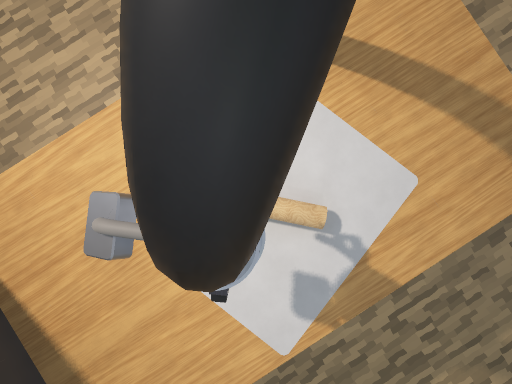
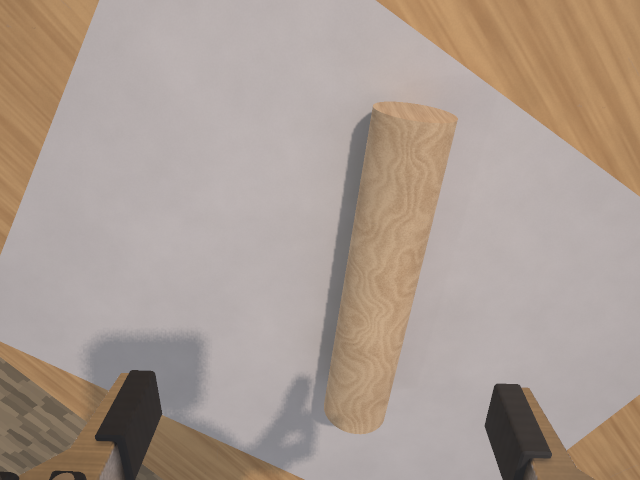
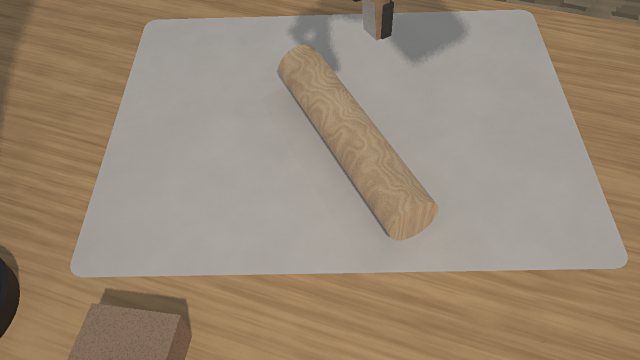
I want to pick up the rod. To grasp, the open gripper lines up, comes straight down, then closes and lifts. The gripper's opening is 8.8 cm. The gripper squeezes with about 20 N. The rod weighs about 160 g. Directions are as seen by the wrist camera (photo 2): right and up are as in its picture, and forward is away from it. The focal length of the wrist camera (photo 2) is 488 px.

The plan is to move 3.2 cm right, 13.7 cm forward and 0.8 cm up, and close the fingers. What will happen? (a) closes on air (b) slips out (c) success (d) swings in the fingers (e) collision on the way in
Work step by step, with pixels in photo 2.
Open fingertips: (299, 300) and (460, 305)
Their height above the table: 3.6 cm
Way in: clear.
The fingers overlap it by 0.5 cm from their tips.
They meet a corner or a slope.
That's too steep for friction to hold.
Answer: b
